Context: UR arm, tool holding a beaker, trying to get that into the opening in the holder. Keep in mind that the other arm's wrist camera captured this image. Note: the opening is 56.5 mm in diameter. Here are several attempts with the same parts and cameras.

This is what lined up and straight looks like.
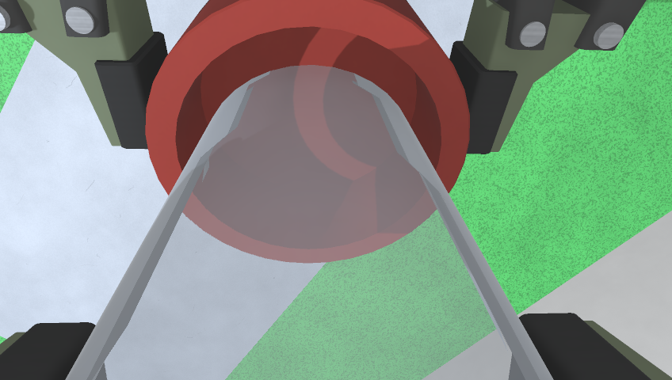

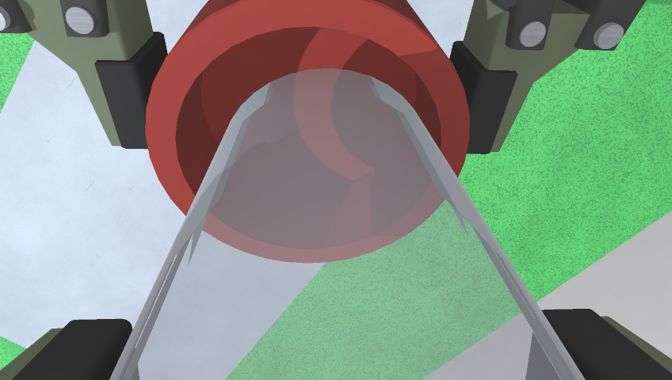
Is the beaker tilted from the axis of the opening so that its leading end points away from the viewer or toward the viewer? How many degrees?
0°

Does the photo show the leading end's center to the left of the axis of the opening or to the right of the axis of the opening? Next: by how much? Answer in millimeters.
Right, 3.3 mm

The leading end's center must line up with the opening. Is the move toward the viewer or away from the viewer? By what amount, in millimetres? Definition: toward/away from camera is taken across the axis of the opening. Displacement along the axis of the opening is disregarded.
Toward, 1.2 mm
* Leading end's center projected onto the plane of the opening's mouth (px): (325, 164)
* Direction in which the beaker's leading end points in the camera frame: [-0.03, -0.63, 0.77]

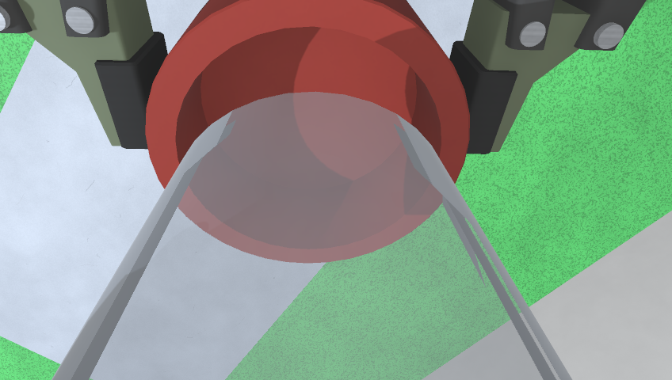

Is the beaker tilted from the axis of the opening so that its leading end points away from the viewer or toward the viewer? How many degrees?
0°

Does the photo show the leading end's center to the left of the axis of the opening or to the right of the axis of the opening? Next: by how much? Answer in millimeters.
Right, 0.3 mm

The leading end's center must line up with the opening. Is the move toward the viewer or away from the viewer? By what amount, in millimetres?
Away, 4.8 mm
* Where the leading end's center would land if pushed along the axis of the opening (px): (311, 142)
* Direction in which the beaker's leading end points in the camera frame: [-0.03, -0.63, 0.77]
